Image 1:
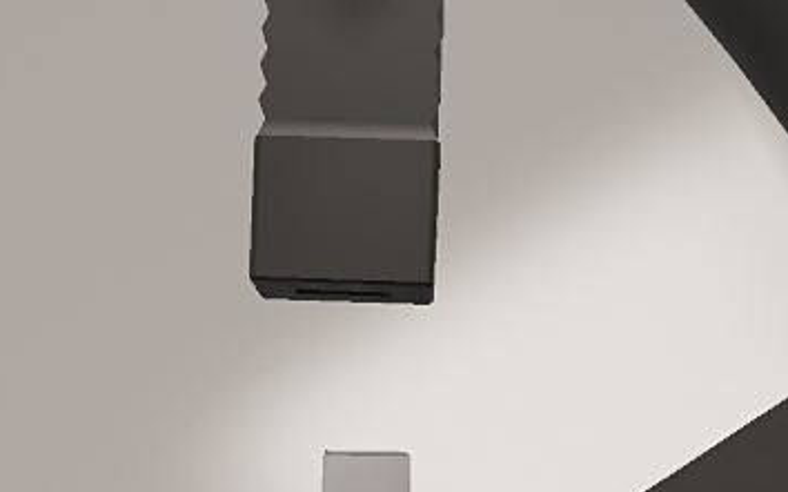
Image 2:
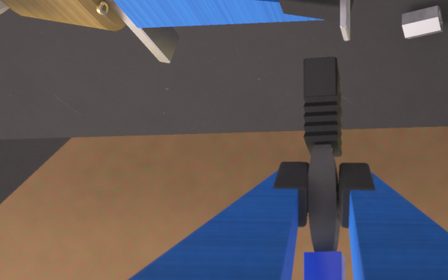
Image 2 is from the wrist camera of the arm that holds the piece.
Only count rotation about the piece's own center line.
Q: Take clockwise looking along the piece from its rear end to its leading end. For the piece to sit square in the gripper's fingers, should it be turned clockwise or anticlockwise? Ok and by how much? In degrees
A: 6° clockwise
